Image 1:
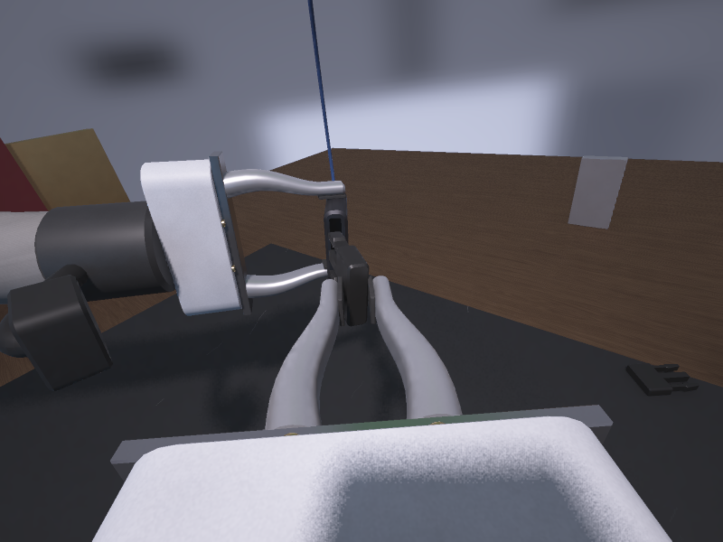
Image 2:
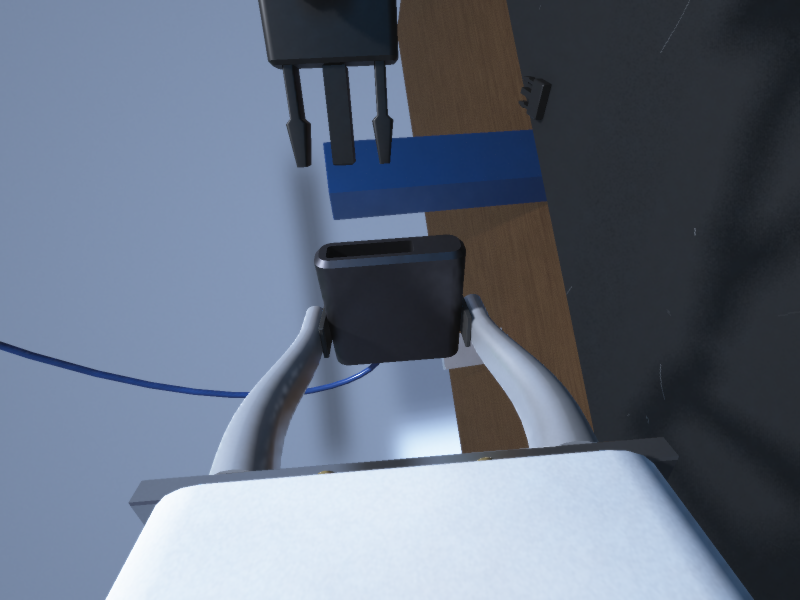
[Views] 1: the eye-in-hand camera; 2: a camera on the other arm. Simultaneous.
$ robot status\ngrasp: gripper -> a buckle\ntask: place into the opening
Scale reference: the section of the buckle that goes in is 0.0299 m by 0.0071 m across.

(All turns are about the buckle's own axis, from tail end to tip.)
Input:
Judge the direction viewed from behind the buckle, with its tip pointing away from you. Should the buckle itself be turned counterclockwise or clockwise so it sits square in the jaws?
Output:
counterclockwise
